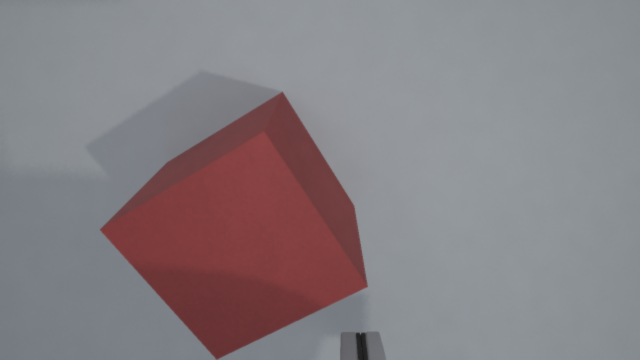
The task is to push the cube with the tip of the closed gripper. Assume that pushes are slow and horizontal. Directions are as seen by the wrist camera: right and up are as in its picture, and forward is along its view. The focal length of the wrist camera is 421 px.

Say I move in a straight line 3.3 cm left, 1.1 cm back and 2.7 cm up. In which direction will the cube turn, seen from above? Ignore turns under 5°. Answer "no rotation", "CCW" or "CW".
CW
